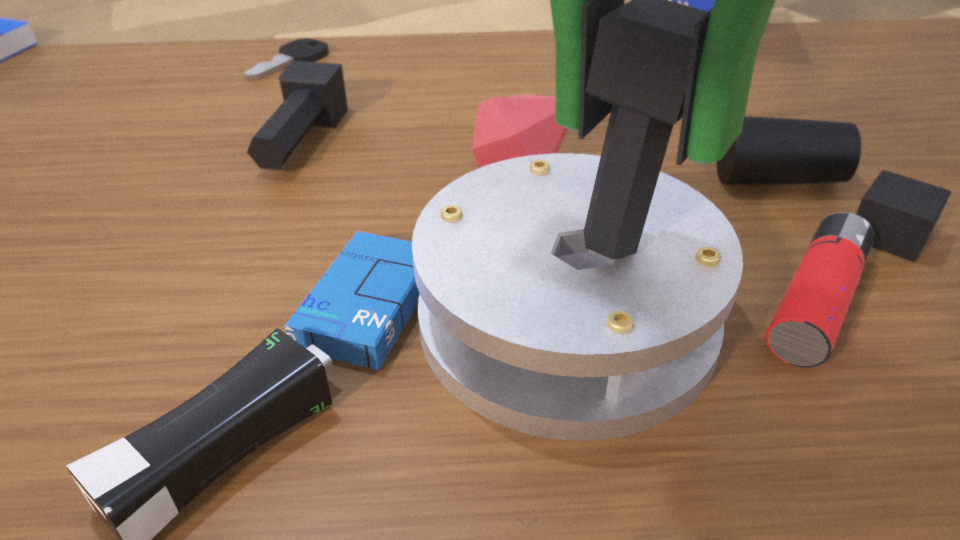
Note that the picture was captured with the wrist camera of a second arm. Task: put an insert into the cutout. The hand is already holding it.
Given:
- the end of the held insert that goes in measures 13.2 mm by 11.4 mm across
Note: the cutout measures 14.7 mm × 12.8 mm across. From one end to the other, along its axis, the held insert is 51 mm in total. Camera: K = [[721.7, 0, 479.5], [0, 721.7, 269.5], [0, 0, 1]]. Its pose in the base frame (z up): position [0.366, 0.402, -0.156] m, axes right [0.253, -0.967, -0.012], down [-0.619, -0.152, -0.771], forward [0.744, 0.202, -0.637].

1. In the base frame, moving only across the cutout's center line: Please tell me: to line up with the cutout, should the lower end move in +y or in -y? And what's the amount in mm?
5.2 mm +y
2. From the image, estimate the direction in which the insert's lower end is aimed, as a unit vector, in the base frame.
[-0.05, 0.10, -0.99]
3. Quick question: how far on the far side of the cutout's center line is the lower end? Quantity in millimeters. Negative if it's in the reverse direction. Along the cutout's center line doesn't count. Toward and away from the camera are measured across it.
1.5
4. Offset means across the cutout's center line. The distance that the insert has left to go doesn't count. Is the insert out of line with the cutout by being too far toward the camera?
No
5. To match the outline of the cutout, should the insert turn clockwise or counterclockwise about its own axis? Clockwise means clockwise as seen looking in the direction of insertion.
Clockwise
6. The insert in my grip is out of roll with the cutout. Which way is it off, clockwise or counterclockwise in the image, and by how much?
Counterclockwise, by 15°.
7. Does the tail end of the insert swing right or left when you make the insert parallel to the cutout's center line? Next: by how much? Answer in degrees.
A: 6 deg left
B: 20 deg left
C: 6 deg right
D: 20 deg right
A
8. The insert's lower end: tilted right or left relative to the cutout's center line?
Left
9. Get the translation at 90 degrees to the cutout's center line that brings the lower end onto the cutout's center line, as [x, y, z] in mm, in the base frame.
[-1.9, 5.2, 0.0]
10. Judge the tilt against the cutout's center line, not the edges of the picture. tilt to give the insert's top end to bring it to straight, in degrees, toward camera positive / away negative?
+3°
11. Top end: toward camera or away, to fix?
toward
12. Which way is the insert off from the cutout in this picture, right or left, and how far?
Right, 5.3 mm
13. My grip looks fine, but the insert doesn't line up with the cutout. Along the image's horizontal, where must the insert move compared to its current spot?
To the left of it.
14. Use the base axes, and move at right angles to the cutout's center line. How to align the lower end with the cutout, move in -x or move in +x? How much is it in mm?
1.9 mm -x
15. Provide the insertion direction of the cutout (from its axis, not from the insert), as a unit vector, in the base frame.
[0.00, 0.00, -1.00]
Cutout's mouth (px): [585, 248]
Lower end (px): [609, 241]
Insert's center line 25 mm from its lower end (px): [635, 143]
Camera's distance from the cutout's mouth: 16.5 cm
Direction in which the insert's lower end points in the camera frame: [-0.10, 0.78, 0.62]
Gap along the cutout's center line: 1.4 mm
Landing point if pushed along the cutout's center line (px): [608, 246]
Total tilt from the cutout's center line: 6 deg
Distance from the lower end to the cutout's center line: 5.5 mm
